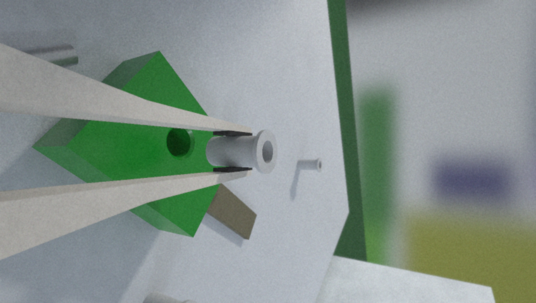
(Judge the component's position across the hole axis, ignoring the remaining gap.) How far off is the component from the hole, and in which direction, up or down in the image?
5 mm down
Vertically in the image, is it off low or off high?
Low
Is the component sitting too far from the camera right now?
Yes
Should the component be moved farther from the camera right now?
No
